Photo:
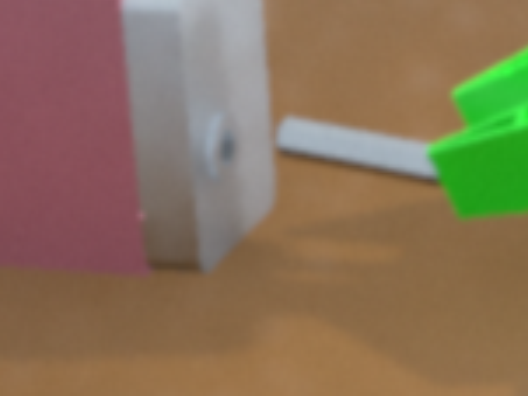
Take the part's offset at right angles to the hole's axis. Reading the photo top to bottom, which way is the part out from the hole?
Toward the top

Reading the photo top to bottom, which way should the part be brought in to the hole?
Toward the bottom

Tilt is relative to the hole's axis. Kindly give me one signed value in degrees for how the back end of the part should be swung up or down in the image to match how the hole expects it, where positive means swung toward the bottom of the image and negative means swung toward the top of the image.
-8°

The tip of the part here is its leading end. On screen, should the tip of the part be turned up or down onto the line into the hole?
down

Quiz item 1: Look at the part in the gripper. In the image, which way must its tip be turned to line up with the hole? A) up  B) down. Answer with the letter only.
B
